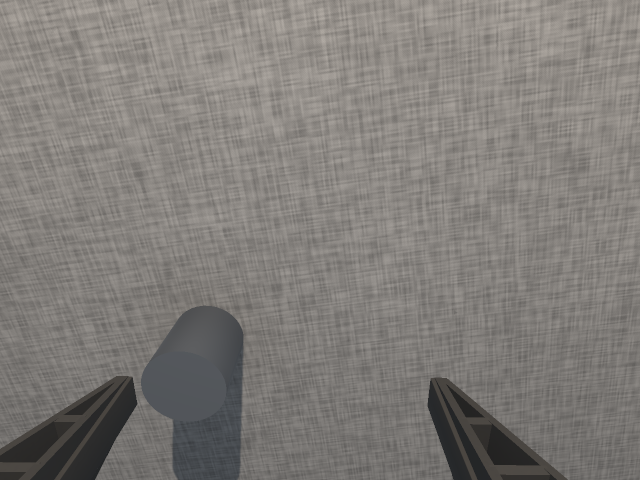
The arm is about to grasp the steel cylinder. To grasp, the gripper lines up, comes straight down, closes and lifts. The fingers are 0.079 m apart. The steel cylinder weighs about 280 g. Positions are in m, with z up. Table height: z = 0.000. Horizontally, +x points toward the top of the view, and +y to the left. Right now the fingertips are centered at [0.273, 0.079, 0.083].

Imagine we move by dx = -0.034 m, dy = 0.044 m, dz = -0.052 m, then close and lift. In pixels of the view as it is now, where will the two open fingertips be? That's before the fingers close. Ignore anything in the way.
[99, 373] and [286, 374]

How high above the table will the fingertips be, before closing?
0.031 m

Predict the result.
It's held firmly, and lifts cleanly.

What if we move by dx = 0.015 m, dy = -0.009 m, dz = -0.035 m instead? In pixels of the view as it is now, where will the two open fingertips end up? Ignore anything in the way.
[202, 284] and [432, 285]

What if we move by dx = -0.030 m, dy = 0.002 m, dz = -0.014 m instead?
[163, 436] and [403, 437]

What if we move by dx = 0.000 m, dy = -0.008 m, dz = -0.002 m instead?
[168, 385] and [457, 387]
